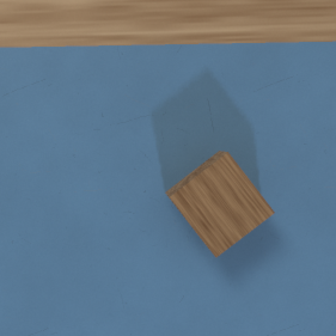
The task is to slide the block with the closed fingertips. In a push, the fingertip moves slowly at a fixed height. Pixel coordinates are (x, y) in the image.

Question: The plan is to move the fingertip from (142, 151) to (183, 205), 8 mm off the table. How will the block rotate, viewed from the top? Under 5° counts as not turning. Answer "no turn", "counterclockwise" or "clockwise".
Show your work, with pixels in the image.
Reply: In the image, it goes mostly down.
The center of mass is at (217, 202).
The push's line passes left of the center of mass.
Pushing down, left of the center of mass, turns it counterclockwise.
Answer: counterclockwise
